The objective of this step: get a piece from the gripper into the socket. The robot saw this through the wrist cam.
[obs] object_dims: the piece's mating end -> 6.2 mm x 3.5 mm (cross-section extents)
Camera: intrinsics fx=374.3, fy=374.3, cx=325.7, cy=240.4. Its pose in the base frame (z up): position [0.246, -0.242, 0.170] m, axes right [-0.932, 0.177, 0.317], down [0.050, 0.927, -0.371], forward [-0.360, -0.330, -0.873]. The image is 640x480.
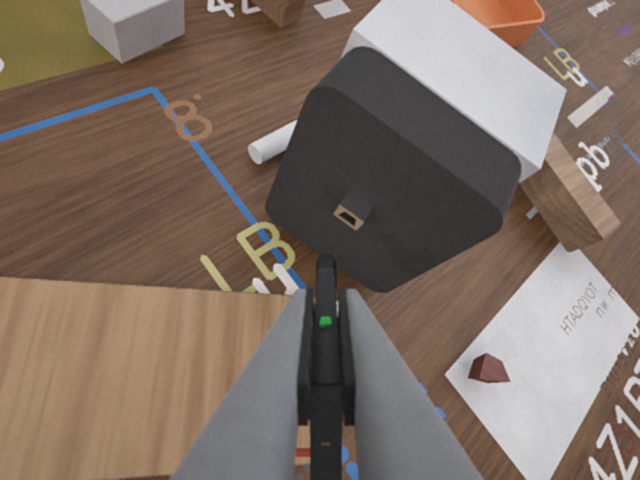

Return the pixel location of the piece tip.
(326, 257)
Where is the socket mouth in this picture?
(348, 218)
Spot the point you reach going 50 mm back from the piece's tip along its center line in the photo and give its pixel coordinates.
(326, 442)
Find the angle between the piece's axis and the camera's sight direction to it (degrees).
55 deg
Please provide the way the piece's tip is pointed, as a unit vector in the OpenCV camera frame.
[0.00, -0.80, 0.60]
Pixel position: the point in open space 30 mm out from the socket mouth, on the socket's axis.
(305, 283)
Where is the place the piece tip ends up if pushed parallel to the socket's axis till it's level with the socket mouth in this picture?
(360, 204)
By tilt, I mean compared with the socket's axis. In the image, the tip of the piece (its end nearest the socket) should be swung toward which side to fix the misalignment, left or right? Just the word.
right
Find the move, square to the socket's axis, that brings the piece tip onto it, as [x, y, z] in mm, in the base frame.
[0.1, -0.1, -11.0]
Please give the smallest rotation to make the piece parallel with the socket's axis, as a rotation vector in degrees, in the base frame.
[-10, 9, -26]
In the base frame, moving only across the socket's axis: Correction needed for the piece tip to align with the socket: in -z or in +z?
-z
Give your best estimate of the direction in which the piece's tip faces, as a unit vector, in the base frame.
[-0.26, -0.94, -0.23]
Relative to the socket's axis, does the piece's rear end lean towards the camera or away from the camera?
towards
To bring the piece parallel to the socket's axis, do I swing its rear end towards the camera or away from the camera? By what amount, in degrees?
away, 13 deg
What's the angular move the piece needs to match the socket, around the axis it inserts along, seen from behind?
24 degrees clockwise
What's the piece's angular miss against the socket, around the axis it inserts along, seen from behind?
24 degrees counterclockwise
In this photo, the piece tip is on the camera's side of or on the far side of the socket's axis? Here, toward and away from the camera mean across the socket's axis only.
camera's side
